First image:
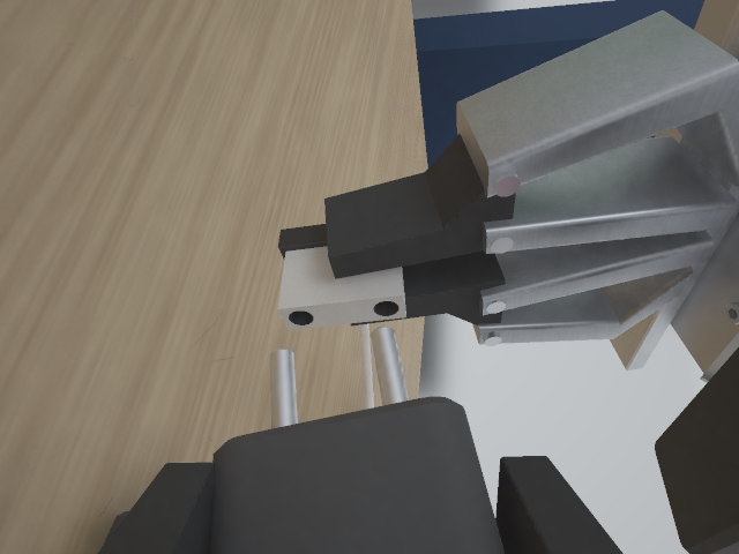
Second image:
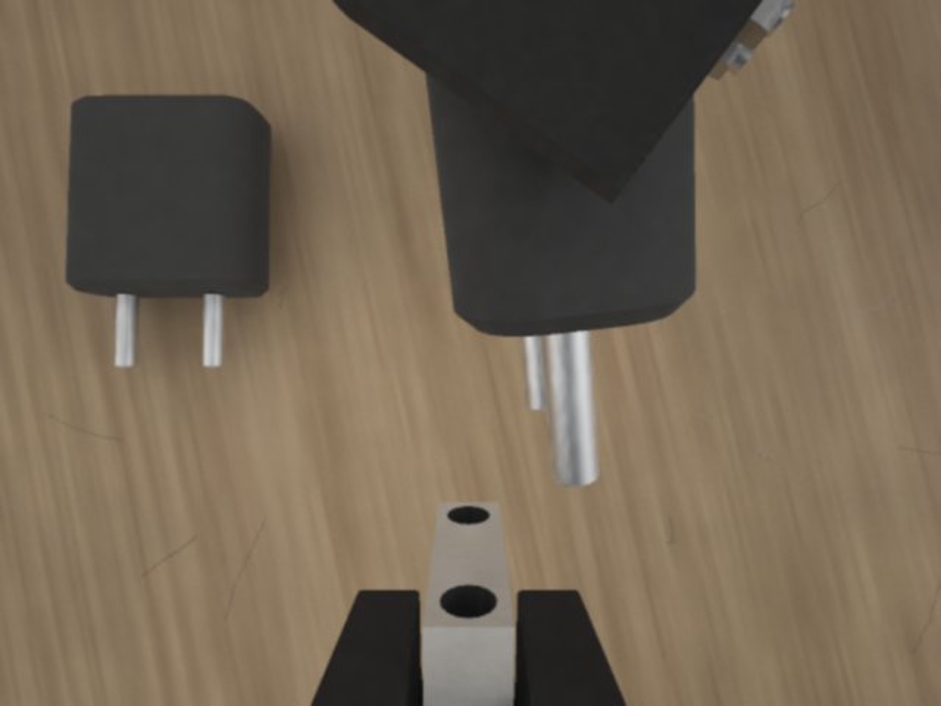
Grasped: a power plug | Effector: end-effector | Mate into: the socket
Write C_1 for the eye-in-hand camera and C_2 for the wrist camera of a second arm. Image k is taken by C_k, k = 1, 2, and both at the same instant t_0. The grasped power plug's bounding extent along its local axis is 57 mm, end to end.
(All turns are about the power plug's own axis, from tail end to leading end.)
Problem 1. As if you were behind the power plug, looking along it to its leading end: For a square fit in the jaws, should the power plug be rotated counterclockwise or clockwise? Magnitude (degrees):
11° clockwise
